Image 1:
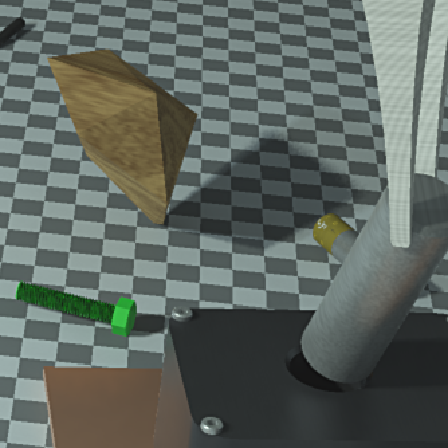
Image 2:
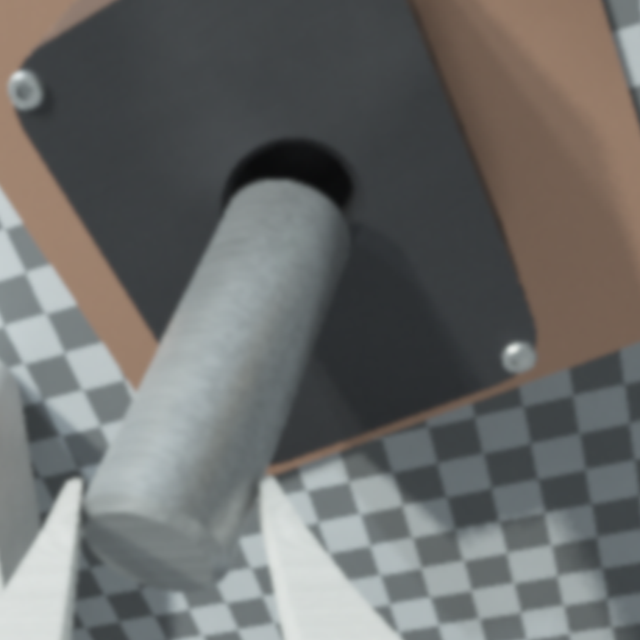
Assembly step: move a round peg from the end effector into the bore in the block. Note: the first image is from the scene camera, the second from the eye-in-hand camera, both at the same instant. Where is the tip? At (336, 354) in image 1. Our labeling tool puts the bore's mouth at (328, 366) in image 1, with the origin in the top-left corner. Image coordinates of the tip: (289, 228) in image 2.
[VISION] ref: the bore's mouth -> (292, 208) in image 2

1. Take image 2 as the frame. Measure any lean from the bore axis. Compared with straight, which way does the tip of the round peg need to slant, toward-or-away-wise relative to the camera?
Away from the camera
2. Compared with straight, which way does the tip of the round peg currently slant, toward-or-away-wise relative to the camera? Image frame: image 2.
Toward the camera
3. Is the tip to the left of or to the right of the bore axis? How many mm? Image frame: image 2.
0.2 mm left
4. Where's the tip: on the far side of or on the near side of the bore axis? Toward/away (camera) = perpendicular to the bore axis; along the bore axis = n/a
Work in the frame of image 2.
far side
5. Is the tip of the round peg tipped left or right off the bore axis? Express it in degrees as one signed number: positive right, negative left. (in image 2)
13.0
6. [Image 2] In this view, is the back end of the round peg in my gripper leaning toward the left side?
Yes
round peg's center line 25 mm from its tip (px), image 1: (363, 309)
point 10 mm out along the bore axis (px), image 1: (333, 341)
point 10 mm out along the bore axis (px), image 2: (290, 229)
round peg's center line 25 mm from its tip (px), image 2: (252, 314)
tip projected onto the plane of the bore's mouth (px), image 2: (290, 216)
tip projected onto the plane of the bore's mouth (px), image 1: (333, 368)
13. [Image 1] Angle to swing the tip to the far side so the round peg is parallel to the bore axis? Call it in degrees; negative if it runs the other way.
-16.8
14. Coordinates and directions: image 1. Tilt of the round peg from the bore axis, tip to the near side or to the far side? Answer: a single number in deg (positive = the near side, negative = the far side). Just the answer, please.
-16.8
